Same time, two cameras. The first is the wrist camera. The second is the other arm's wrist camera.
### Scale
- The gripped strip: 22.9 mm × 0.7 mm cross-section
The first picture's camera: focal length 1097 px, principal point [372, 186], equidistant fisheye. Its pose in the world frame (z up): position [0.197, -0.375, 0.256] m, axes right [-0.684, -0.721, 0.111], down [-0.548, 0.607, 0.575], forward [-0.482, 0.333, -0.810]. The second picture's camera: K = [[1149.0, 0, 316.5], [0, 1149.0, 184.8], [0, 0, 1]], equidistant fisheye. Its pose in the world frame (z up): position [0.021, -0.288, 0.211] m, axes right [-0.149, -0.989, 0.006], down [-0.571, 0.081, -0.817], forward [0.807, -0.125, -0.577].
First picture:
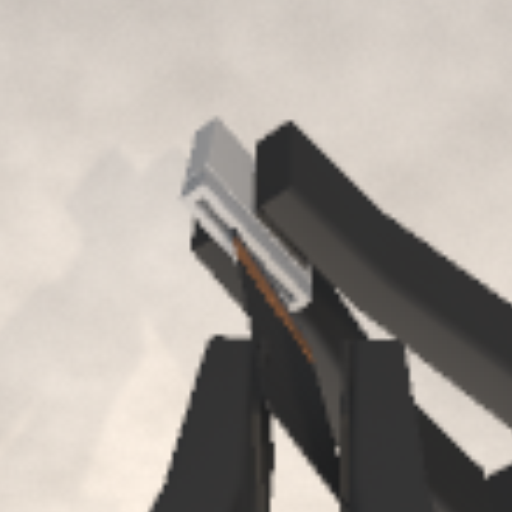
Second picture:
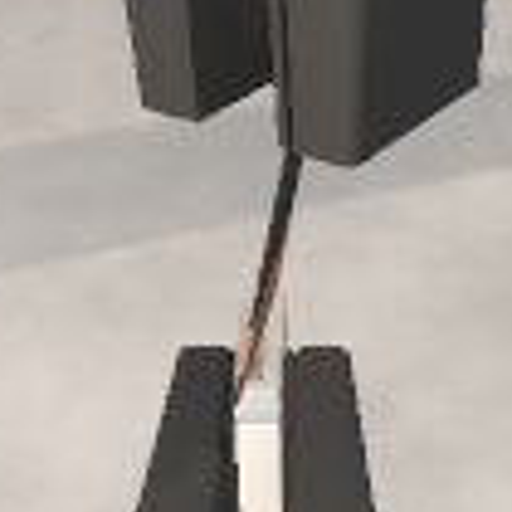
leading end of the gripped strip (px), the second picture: [255, 345]
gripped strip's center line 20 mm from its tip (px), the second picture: [287, 192]
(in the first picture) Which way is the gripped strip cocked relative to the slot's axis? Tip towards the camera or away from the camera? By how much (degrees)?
away, 8°
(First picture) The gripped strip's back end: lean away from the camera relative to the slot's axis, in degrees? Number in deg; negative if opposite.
-8
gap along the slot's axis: 0.6 mm
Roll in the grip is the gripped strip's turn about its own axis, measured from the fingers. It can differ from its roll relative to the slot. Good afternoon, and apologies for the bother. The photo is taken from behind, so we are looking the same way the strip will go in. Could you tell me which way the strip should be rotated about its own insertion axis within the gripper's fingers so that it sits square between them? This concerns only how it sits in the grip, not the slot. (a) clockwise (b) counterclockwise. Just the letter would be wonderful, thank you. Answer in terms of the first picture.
a
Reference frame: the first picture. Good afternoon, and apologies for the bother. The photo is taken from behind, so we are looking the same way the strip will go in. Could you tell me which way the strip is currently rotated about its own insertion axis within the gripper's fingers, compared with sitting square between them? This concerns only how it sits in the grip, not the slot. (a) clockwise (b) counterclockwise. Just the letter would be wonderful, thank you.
b
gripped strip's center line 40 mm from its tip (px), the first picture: [303, 426]
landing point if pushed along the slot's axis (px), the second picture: [255, 349]
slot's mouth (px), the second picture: [261, 317]
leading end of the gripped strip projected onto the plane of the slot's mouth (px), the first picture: [270, 280]
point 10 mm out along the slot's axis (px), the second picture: [259, 244]
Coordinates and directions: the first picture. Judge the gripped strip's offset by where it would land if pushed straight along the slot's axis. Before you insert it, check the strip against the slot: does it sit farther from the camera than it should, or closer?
Farther
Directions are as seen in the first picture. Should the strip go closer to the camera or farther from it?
Closer
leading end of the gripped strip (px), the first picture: [269, 283]
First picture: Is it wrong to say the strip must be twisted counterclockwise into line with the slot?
No
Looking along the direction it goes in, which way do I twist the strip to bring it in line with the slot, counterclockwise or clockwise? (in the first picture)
Twist it 8° counterclockwise.
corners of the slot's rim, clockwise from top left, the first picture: [195, 202], [202, 197], [295, 299], [289, 303]
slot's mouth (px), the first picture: [246, 252]
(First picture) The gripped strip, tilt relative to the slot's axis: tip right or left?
left
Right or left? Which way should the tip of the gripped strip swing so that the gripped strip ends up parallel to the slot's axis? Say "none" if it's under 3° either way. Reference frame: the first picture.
right
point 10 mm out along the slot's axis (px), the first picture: [242, 288]
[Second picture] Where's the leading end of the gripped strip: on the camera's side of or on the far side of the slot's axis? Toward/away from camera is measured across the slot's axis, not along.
camera's side
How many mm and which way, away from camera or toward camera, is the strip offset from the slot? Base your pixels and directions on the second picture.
6.5 mm toward the camera.
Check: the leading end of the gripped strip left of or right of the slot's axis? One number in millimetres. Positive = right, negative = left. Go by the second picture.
-0.8
